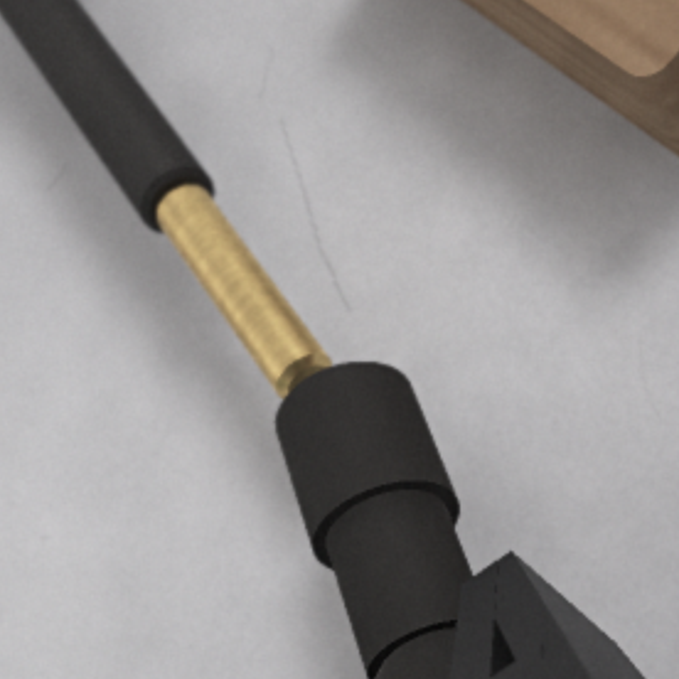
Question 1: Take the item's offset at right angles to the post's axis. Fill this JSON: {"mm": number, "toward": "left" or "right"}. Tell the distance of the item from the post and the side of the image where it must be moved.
{"mm": 1.1, "toward": "left"}
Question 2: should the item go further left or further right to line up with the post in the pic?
further left
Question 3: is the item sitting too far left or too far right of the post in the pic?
too far right
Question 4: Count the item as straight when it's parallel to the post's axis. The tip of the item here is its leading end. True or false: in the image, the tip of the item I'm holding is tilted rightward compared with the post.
True
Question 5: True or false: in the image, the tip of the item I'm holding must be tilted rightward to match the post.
False
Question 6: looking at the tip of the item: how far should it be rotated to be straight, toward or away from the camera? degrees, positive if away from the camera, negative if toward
-9°
